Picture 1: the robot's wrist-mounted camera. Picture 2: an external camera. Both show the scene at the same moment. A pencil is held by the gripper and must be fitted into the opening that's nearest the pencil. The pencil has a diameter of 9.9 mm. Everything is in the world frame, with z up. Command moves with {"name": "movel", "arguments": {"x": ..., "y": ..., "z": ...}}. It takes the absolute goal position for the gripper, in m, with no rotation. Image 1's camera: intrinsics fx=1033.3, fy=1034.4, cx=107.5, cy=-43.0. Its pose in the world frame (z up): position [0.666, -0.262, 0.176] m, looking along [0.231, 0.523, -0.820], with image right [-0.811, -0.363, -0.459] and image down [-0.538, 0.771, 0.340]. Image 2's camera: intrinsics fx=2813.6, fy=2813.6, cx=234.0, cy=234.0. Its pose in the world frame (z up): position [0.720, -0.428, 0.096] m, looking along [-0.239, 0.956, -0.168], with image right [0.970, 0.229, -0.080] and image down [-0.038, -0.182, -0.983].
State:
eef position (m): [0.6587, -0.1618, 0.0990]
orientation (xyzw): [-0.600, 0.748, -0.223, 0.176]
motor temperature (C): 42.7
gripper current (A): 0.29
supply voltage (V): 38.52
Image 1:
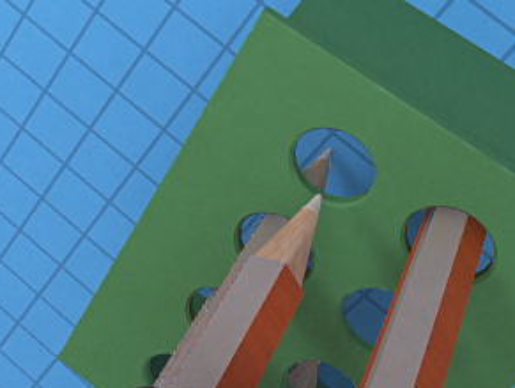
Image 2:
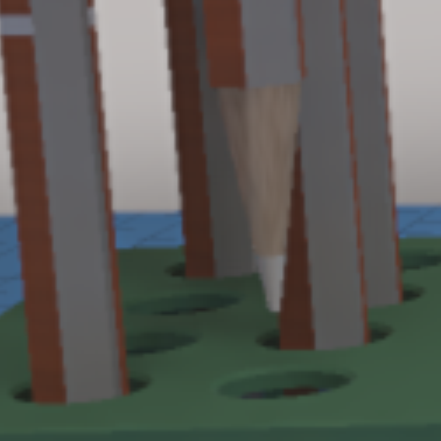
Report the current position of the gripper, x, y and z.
[0.6587, -0.1618, 0.0990]

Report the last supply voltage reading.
38.52 V

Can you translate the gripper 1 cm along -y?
{"name": "movel", "arguments": {"x": 0.6587, "y": -0.1718, "z": 0.0990}}
